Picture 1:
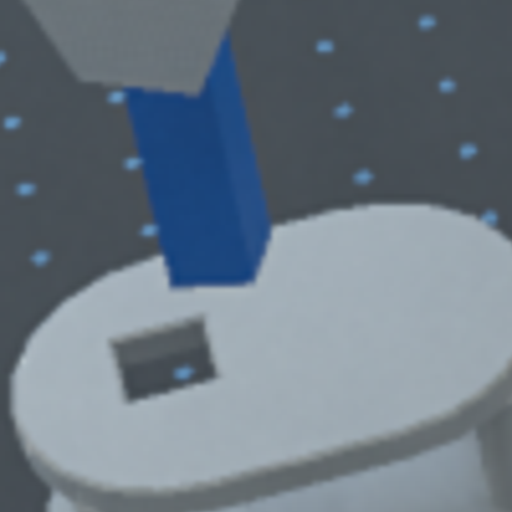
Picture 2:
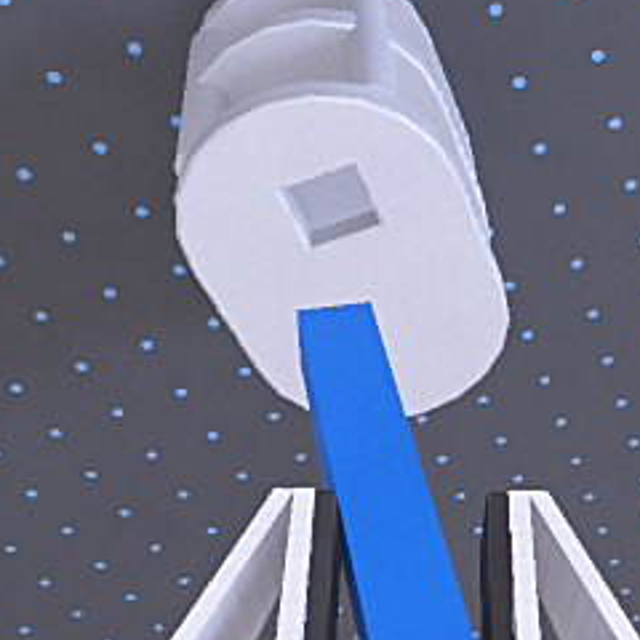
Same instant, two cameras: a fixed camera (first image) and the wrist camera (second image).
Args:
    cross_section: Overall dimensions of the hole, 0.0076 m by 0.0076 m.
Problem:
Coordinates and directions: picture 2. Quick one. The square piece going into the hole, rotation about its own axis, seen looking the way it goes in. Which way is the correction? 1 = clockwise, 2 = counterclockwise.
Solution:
2
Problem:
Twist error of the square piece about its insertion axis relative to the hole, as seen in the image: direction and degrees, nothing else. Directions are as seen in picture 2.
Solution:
clockwise 21°
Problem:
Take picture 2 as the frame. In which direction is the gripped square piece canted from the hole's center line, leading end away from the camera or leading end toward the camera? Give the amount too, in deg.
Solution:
3 deg away
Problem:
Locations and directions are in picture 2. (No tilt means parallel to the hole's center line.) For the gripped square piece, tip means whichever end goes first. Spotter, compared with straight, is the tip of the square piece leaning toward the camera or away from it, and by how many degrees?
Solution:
Away from the camera, 3°
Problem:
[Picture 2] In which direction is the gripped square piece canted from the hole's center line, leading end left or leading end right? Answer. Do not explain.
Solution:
left
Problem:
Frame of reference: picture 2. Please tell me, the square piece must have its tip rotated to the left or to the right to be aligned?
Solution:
To the right.
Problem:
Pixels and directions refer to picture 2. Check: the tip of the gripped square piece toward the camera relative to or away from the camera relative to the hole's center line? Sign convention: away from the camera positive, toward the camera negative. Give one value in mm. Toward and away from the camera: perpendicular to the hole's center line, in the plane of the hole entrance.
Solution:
6.7
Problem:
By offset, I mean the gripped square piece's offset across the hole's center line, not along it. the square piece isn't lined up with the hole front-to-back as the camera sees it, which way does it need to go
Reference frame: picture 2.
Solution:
forward, toward the camera
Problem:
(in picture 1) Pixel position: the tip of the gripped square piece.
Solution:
[222, 262]
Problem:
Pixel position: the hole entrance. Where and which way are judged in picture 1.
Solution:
[164, 358]
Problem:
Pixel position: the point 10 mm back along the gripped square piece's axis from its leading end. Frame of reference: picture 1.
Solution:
[199, 163]
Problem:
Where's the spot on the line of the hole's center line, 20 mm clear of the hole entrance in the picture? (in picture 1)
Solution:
[122, 182]
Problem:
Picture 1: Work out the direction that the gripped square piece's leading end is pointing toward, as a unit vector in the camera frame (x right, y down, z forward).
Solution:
[0.07, 0.86, 0.50]
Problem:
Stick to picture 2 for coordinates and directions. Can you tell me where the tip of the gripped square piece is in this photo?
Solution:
[335, 334]
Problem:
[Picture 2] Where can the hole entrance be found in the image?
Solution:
[331, 209]
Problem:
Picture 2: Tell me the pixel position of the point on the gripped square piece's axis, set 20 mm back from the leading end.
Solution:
[372, 481]
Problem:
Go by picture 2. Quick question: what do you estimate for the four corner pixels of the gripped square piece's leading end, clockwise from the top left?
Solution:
[296, 309], [370, 300], [371, 357], [300, 366]
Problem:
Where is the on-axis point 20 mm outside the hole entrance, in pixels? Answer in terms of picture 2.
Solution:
[339, 342]
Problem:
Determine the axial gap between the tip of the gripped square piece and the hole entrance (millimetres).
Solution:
11.1
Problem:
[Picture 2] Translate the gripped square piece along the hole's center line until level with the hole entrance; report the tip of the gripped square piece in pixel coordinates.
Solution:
[331, 263]
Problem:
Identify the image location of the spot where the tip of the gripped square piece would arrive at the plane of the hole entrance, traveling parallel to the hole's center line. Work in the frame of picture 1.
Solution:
[243, 359]
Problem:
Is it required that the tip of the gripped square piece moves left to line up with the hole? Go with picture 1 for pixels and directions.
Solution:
yes
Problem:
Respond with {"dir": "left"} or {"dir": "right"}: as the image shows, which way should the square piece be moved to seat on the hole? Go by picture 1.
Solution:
{"dir": "left"}
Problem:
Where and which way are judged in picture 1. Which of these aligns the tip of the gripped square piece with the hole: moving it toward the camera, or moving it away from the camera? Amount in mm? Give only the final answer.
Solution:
2.5 mm away
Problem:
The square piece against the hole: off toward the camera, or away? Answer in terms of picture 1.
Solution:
toward the camera
